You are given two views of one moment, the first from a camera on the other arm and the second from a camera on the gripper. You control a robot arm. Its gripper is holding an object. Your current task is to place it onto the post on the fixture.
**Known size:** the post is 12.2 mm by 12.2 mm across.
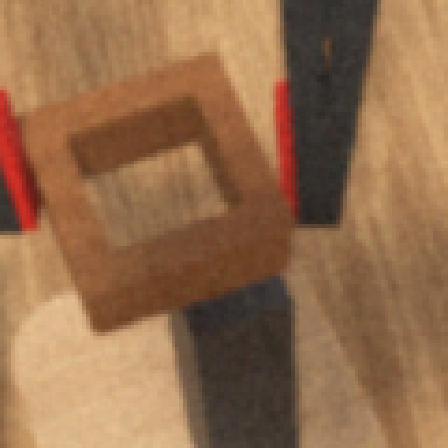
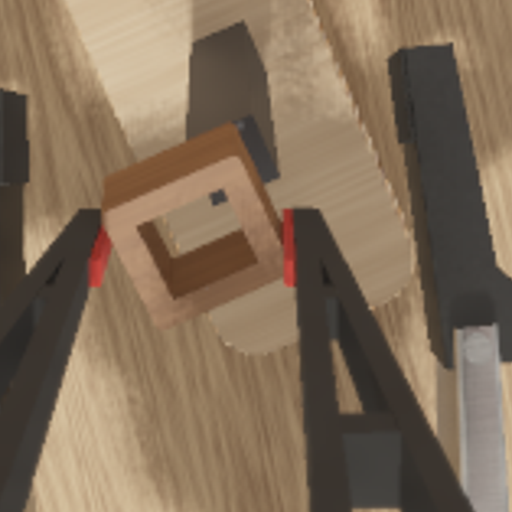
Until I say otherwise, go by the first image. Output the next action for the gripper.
Swing the object's rear end 7° to the far side, pivoting on its leading end. Move the object 6 mm right. Then slide it straight on.
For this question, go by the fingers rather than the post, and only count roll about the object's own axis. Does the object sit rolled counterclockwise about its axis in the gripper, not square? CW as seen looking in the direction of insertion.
Yes
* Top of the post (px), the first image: [224, 275]
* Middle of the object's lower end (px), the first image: [158, 216]
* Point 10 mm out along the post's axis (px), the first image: [218, 225]
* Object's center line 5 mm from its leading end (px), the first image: [156, 192]
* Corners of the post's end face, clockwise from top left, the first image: [155, 252], [254, 217], [294, 300], [192, 336]
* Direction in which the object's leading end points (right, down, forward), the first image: [-0.01, 0.36, 0.93]
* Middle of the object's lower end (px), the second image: [195, 205]
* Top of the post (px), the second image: [232, 160]
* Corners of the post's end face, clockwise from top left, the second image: [185, 143], [252, 114], [280, 177], [213, 206]
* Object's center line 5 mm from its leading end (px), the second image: [196, 225]
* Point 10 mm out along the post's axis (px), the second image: [234, 189]
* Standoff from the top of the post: 13 mm
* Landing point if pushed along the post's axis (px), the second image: [196, 166]
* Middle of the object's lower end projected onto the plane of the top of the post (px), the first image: [170, 282]
